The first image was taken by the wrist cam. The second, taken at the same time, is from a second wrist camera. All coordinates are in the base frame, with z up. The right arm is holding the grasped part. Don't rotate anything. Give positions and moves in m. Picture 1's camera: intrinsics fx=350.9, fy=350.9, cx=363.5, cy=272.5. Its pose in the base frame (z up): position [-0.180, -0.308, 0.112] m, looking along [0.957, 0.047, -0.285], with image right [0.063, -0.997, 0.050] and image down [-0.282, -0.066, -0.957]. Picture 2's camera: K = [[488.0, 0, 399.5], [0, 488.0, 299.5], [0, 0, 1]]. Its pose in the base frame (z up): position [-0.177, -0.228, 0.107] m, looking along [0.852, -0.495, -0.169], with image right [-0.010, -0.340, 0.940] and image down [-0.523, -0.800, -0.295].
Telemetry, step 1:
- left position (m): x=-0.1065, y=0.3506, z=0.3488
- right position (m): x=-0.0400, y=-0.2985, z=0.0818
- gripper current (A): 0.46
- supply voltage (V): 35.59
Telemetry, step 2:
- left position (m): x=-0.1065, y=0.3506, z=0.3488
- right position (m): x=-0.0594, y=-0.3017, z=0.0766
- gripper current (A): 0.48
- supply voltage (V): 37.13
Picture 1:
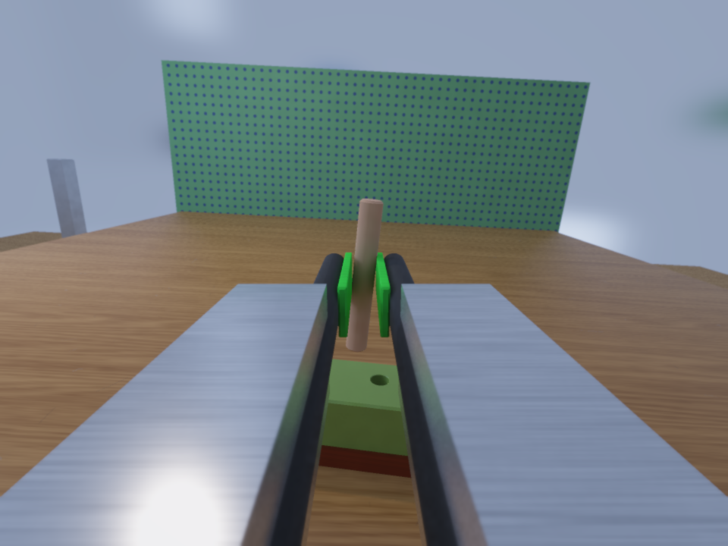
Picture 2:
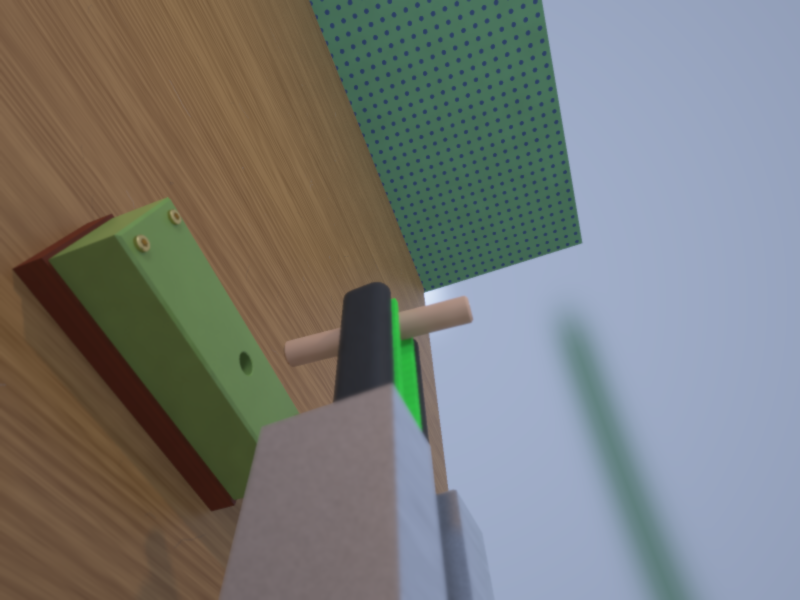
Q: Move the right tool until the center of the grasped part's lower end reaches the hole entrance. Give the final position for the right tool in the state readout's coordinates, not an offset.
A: x=-0.0412, y=-0.3117, z=0.0519
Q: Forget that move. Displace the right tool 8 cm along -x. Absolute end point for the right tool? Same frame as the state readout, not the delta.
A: x=-0.1394, y=-0.3017, z=0.0766
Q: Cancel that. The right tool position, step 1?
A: x=-0.0400, y=-0.2985, z=0.0818
